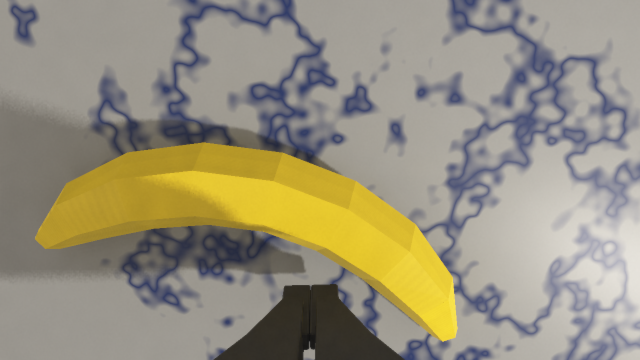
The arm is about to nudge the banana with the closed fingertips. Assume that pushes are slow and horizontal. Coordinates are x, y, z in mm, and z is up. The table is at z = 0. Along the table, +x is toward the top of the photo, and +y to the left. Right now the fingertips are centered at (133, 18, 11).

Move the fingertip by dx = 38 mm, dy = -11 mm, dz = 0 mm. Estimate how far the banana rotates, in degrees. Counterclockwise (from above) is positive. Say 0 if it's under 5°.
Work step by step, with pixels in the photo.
The push goes from (311, 291) to (342, 194).
In the photo, it goes mostly up.
The center of mass is at (267, 219).
The push's line passes right of the center of mass.
Pushing up, right of the center of mass, turns it counterclockwise.
Answer: 24
